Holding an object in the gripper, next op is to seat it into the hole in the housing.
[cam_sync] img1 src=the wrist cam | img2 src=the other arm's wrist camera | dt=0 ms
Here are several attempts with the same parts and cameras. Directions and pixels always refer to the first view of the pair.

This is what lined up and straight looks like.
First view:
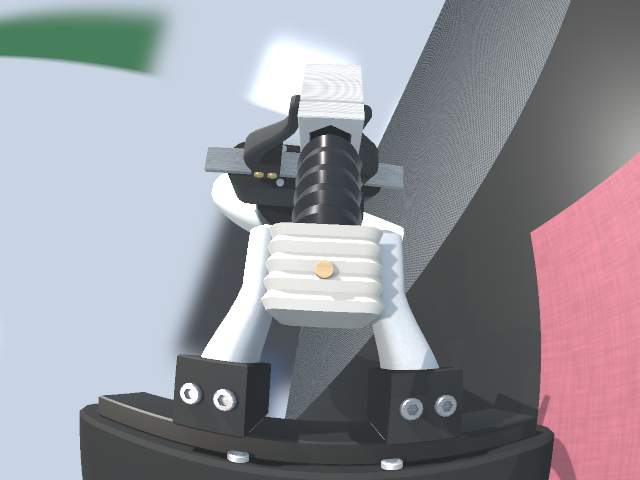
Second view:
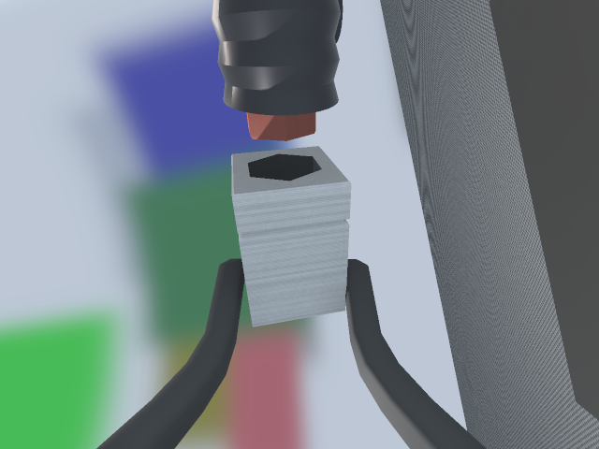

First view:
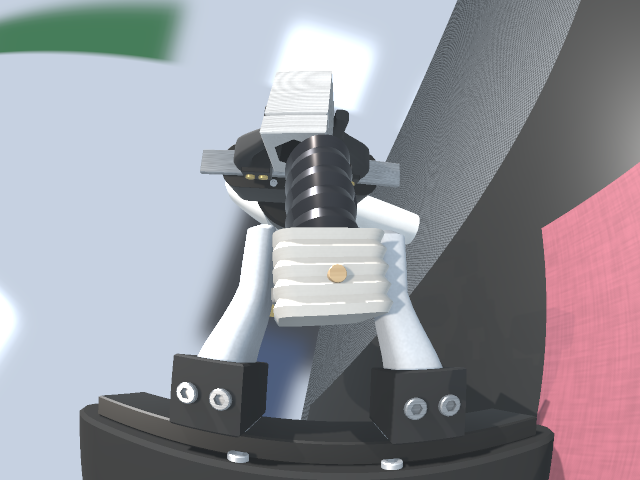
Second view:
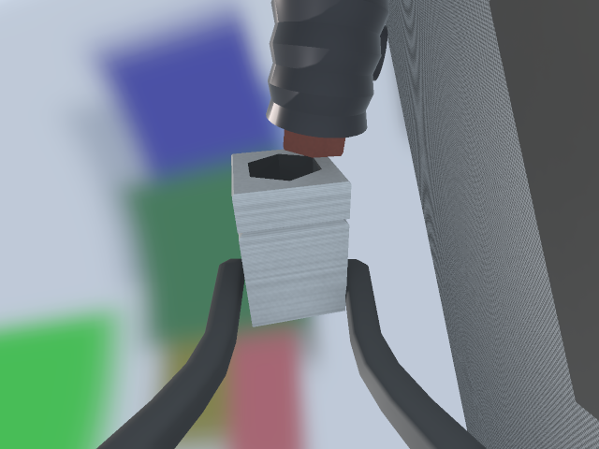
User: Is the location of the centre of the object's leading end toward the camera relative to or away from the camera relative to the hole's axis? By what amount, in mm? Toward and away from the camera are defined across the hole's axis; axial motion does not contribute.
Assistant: Toward, 4.2 mm
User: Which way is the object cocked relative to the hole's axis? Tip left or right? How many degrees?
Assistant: Left, 7.7°
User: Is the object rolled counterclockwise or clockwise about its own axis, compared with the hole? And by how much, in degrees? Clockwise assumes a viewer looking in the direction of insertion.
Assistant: Clockwise, 12.5°
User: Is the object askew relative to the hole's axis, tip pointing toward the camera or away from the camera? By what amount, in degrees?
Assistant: Away, 1.8°
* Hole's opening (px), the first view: (297, 154)
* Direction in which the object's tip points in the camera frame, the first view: [-0.06, -0.93, 0.35]
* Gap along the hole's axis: 2.2 mm

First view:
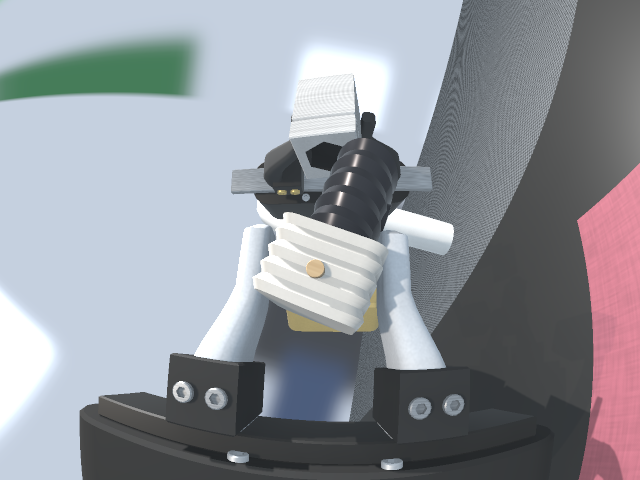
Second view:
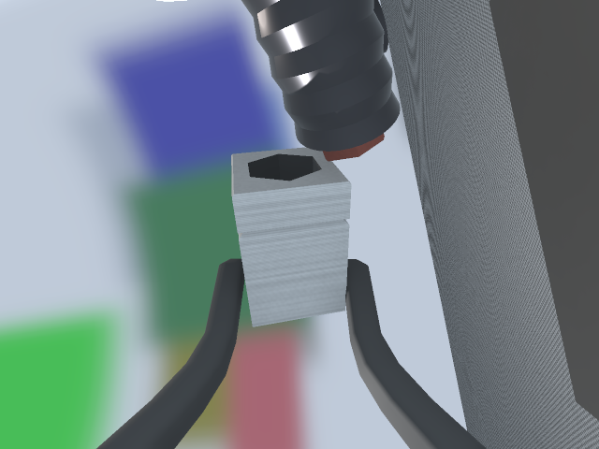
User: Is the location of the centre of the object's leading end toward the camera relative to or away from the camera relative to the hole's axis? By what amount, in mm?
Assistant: Toward, 2.0 mm
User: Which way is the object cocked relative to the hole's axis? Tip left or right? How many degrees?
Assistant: Right, 19.5°
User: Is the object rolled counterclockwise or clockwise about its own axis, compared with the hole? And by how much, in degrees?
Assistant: Clockwise, 8.5°
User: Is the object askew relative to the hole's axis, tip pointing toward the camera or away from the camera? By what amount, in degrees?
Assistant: Toward, 1.8°
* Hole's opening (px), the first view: (328, 157)
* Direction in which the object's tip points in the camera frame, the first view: [0.38, -0.87, 0.32]
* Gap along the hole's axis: 3.0 mm
